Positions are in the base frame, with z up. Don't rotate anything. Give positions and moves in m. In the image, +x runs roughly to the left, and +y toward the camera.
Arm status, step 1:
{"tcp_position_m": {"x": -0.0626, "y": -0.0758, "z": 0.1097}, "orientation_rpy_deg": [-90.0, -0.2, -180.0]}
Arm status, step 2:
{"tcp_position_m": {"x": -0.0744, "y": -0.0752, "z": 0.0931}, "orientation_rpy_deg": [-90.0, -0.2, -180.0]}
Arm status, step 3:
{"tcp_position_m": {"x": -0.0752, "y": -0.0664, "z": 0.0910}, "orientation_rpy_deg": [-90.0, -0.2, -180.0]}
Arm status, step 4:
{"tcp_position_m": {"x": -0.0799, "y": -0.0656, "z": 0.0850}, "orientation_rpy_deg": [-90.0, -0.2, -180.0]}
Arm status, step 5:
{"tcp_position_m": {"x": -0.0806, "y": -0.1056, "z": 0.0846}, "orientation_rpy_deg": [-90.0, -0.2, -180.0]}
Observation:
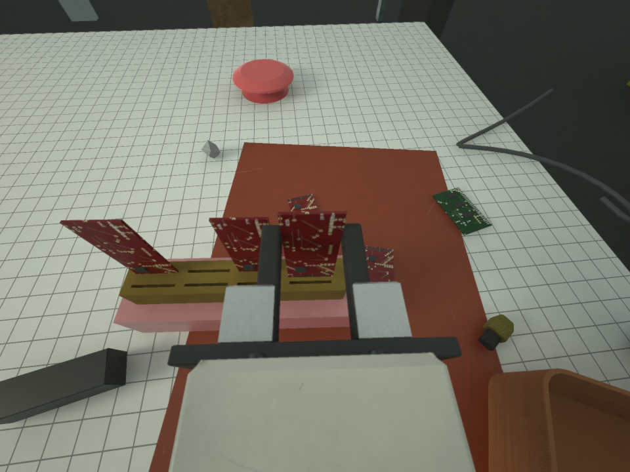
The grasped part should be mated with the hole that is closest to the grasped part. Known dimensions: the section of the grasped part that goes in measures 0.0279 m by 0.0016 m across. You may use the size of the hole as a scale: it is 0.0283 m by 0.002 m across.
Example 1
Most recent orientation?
[-90.0, -0.2, -180.0]
